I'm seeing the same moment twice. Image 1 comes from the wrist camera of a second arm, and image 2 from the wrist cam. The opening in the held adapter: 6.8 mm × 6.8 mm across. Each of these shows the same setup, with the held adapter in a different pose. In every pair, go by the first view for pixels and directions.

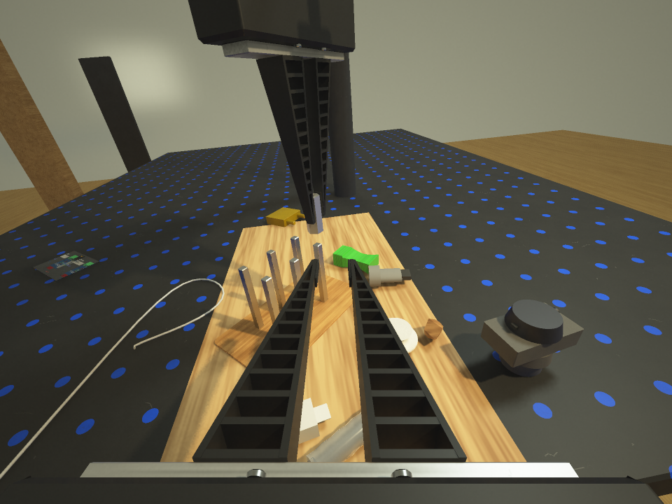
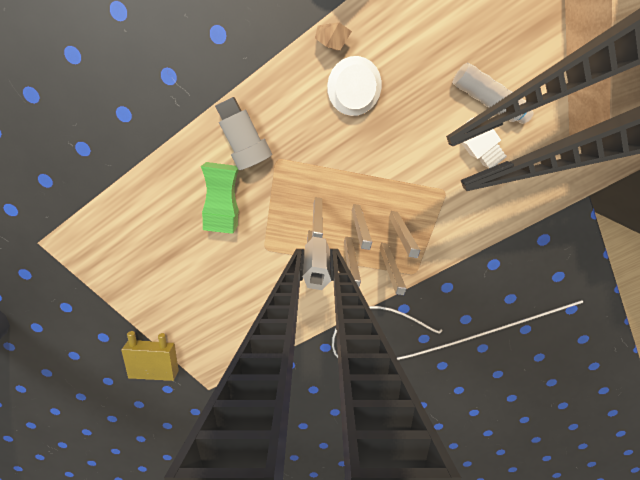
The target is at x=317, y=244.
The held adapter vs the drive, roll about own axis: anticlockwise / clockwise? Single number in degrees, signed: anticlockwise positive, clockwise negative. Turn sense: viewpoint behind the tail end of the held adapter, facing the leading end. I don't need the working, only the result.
0.0
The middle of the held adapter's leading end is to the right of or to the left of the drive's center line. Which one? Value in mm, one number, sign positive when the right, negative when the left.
-0.1
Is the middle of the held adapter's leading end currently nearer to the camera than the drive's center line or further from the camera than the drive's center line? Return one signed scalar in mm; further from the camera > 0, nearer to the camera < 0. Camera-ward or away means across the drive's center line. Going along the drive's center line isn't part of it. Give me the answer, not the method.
-0.1
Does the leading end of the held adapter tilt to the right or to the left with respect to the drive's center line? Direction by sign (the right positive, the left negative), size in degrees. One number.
-0.1
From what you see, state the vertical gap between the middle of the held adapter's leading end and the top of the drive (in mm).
13.8 mm

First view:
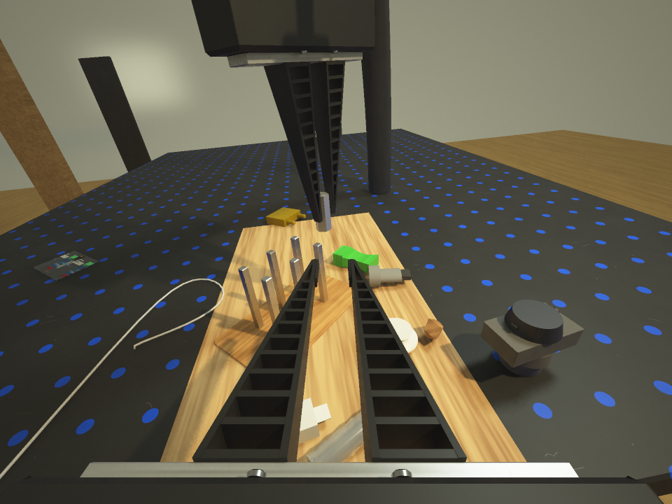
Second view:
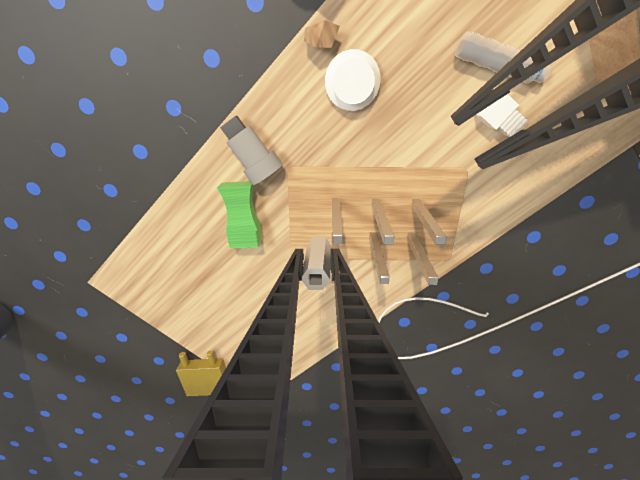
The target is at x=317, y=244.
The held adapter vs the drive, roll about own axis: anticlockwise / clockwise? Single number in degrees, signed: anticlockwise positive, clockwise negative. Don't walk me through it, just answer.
0.0
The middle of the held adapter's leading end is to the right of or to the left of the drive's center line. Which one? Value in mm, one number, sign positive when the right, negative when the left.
8.1
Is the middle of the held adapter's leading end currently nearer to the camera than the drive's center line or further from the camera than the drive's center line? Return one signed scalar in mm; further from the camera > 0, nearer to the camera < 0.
7.5
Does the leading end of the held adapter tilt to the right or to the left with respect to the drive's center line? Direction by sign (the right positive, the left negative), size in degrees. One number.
-0.6
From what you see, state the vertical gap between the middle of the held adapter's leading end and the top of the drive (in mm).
11.3 mm

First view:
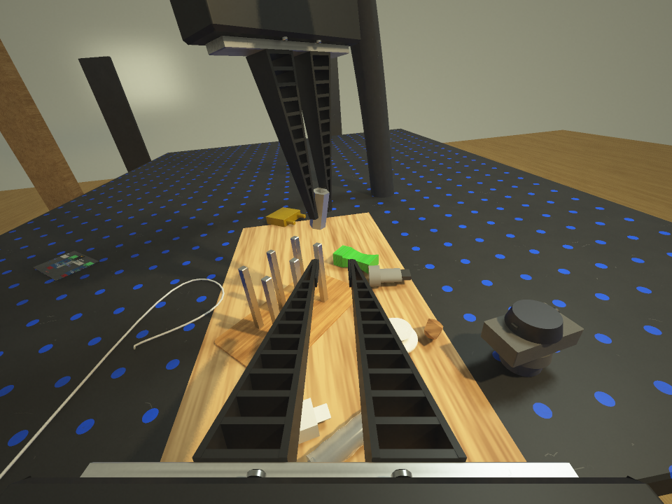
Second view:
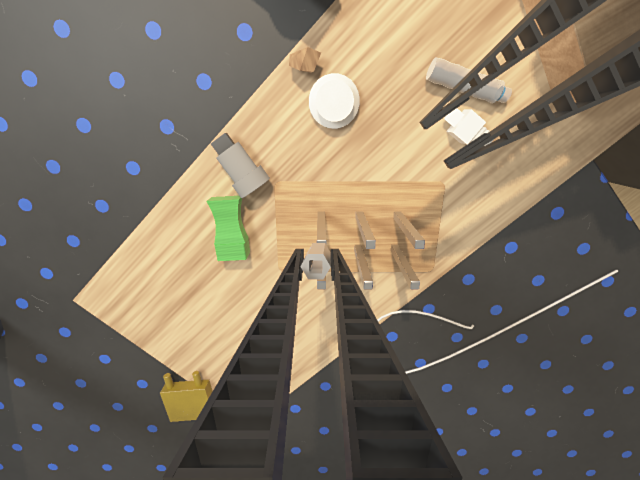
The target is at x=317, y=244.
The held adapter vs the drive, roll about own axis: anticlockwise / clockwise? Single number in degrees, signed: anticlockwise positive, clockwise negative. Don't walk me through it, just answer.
0.0
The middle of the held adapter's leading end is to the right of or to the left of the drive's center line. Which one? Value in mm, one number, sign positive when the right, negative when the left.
2.4
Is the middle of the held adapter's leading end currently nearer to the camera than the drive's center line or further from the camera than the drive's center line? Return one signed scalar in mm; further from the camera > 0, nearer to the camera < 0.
0.1
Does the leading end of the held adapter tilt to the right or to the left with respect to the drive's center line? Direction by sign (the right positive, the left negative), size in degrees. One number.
-10.7
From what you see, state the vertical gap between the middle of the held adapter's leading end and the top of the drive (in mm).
18.8 mm
